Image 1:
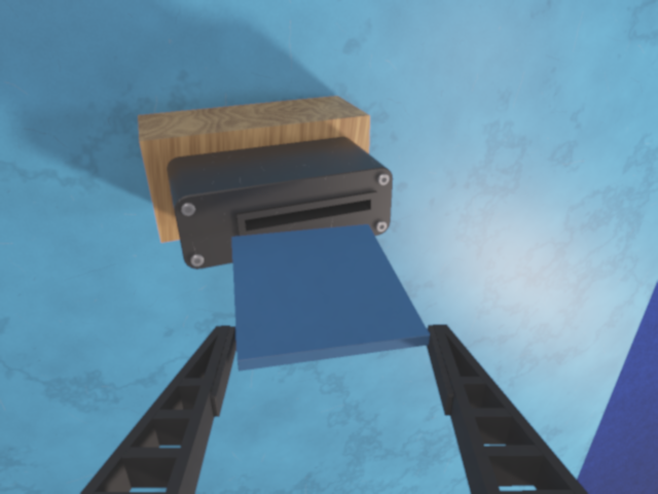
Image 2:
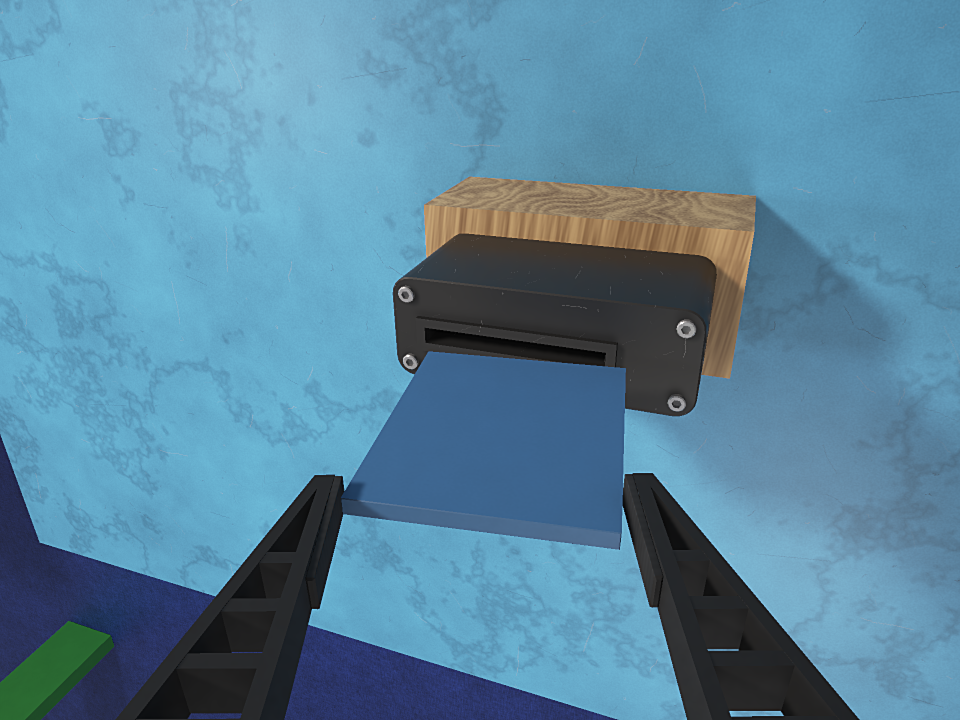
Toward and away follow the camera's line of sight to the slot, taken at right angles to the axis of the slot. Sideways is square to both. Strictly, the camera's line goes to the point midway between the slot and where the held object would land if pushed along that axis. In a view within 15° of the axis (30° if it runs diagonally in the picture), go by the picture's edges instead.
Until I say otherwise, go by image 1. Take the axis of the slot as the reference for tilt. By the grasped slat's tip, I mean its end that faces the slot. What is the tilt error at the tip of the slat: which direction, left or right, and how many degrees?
Right, 8°
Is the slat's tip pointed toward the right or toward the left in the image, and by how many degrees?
Toward the right, 8°
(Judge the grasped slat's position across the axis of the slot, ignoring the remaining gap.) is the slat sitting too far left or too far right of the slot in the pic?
too far left
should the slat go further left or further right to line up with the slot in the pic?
further right
